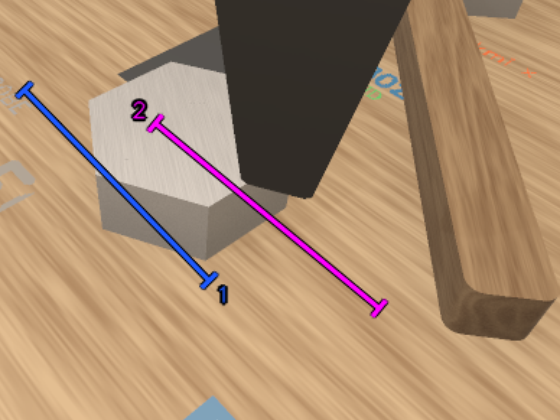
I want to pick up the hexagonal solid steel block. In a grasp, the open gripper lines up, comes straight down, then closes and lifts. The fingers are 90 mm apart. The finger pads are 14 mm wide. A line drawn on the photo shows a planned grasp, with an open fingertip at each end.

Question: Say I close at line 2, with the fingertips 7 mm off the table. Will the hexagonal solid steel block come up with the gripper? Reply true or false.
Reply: false
